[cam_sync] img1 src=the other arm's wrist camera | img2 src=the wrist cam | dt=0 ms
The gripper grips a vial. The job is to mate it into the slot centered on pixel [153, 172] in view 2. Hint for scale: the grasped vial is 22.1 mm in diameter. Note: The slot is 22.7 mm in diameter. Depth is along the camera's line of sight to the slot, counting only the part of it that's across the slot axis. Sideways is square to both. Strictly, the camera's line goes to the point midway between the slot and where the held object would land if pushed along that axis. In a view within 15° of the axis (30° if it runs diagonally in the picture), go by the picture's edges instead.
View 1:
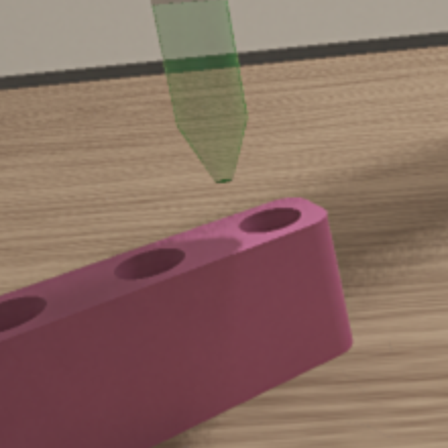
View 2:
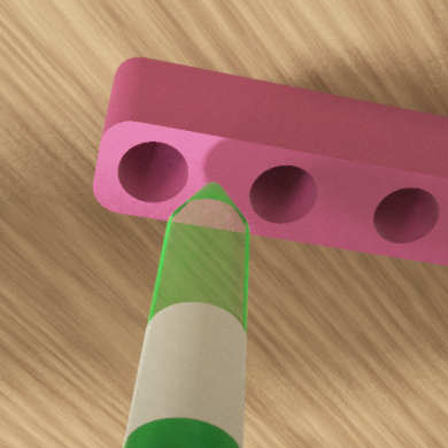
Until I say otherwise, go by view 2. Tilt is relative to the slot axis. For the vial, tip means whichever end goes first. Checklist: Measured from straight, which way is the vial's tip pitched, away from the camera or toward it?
The tip is pitched 3° toward the camera.
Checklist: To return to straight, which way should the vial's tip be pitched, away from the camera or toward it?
The tip should be pitched 3° away from the camera.
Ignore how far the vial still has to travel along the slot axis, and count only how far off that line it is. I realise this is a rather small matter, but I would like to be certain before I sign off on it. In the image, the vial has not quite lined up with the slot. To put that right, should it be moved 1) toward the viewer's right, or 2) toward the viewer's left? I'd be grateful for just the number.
2
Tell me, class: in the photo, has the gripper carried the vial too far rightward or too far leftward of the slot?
It has carried it too far rightward.
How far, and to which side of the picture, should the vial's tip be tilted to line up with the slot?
6° to the left
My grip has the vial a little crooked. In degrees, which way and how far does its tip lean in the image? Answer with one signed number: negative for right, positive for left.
-6°
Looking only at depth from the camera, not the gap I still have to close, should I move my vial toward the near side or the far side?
Toward the far side.
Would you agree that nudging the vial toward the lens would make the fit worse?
Yes
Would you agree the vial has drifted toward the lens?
Yes
